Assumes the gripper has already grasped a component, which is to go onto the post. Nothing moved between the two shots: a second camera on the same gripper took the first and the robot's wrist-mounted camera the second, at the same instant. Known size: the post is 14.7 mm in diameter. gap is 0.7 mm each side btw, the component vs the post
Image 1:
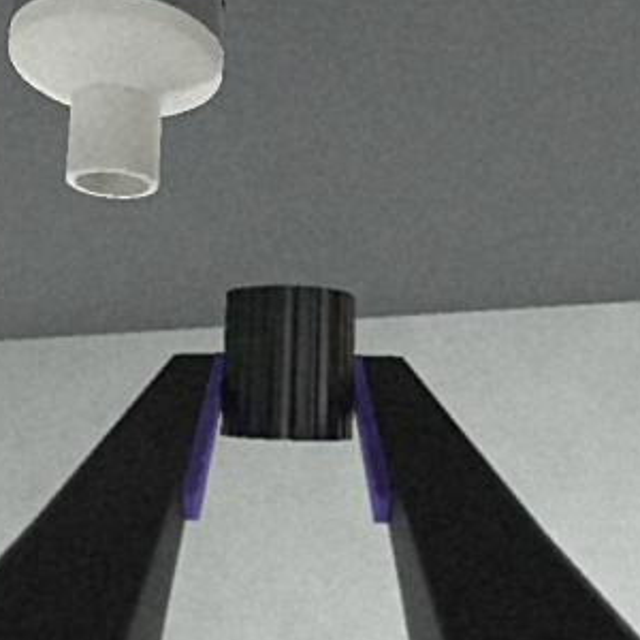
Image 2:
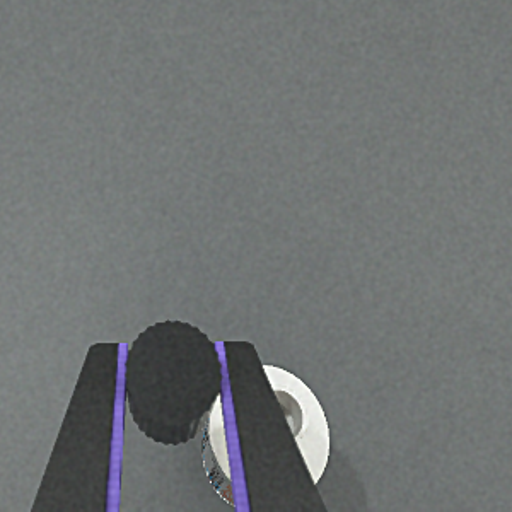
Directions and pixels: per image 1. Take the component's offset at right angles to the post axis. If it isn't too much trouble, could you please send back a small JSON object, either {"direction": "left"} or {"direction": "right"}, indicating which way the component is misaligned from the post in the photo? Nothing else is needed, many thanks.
{"direction": "right"}

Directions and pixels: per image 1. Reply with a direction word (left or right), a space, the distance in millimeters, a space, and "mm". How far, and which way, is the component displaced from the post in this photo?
right 29 mm

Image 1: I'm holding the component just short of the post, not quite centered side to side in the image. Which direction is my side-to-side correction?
Leftward.
